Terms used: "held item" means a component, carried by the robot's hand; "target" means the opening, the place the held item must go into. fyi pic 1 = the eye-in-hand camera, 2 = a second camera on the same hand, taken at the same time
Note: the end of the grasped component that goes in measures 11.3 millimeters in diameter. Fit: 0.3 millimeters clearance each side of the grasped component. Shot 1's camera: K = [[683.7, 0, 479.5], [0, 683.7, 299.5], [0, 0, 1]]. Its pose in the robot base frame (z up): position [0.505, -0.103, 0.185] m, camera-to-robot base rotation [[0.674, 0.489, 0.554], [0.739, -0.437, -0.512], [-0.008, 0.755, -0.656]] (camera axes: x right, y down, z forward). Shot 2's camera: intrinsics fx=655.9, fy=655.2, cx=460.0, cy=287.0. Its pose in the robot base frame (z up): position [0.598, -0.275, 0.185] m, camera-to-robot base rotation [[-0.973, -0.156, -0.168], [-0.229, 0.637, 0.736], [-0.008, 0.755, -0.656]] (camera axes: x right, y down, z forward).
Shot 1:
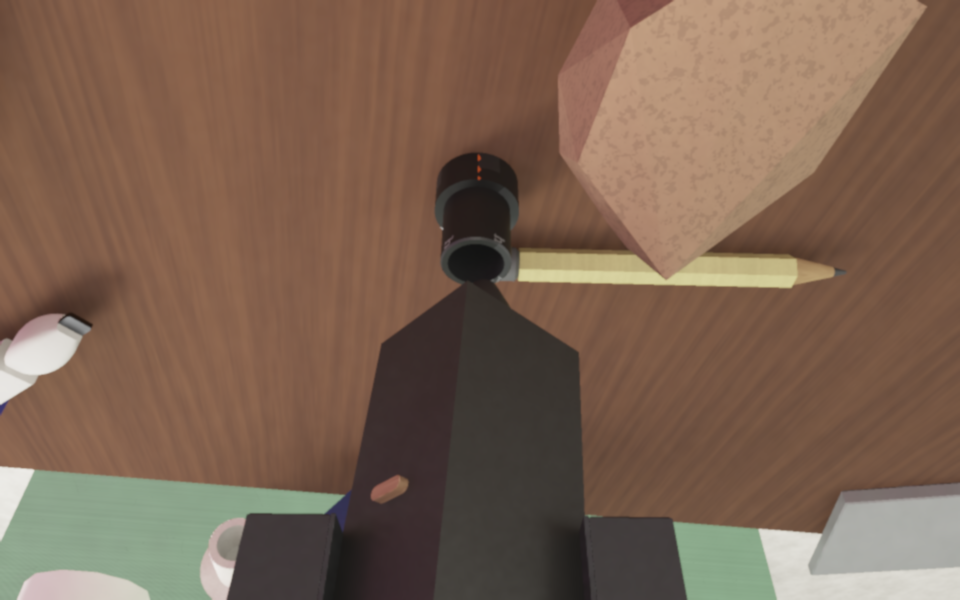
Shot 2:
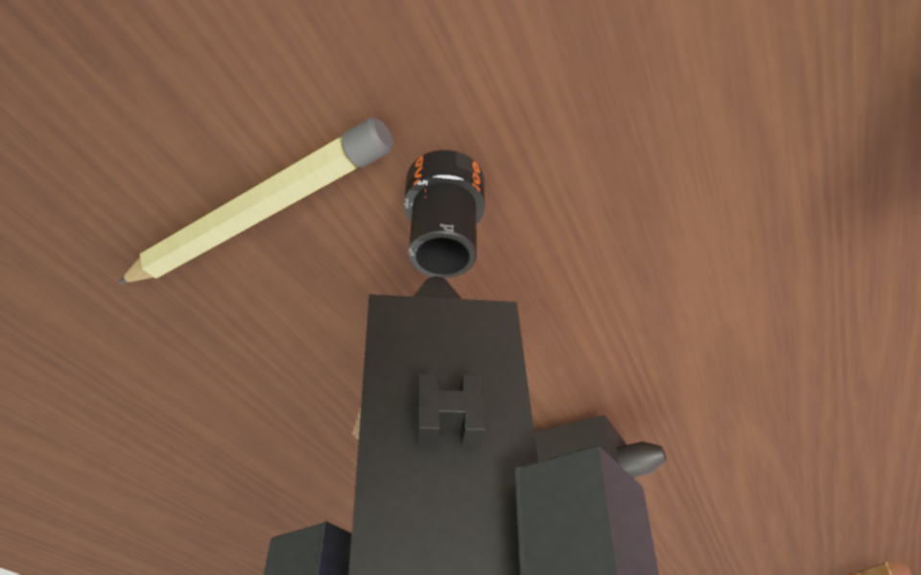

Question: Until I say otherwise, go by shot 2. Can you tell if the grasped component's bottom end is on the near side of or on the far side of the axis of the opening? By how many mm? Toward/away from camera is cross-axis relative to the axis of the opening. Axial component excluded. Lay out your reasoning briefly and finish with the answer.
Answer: Shot 2: tip at (436, 284), opening at (442, 256)
Shot 1: tip at (484, 288), opening at (476, 264)
Let g be the gap along the axis, d the offset away from shot 2's camera, and s the offset to the right in shot 2
s ≈ -1.2 mm
In shot 2 it looks 6.0 mm out along the axis: 0.72 g + 0.69 d = 6.0
In shot 1 it looks 4.8 mm out along the axis: 0.72 g - 0.56 d - 0.41 s = 4.8
Solving: g = 7.0 mm, d = 1.4 mm
Final answer: far side, 1.4 mm
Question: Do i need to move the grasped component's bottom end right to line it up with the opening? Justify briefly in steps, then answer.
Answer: Tip at (436, 284), opening at (442, 256)
Gap along the axis ≈ 7.0 mm
Pushed straight in, it lands at (437, 260)
Its miss has a component of 5.4 px left
Scale that way ≈ 4.58 px/mm
Offset = 5.4 / 4.58 = 1.2 mm
Final answer: yes
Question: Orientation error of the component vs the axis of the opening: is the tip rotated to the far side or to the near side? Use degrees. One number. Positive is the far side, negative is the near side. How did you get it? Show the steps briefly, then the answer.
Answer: Tip at (436, 284)
50 mm back along its center line: (441, 512)
If it were straight, that would be at (426, 516)
The difference has a component of 4.1 px to the near side
At about 2.44 px/mm, that's 4.1 / 2.44 = 1.7 mm
Its tail end leans asin(1.7 / 50) = 2° that way, so its tip points to the far side
Final answer: 2
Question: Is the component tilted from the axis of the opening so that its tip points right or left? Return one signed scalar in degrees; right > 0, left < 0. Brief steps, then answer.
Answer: Tip at (436, 284)
50 mm back along its center line: (441, 512)
If it were straight, that would be at (426, 516)
The difference has a component of 14.9 px right
At about 6.21 px/mm, that's 14.9 / 6.21 = 2.4 mm
Its tail end leans asin(2.4 / 50) = 3° that way, so its tip points left
Final answer: -3
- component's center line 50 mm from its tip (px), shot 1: (463, 531)
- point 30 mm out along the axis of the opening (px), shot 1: (474, 385)
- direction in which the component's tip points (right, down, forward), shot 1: [0.07, -0.75, 0.66]
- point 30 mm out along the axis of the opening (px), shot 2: (438, 372)
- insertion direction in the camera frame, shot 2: [0.01, -0.75, 0.66]
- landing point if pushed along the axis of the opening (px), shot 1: (484, 263)
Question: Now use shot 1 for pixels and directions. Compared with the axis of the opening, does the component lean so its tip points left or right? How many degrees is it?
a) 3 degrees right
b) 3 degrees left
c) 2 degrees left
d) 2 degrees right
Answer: a
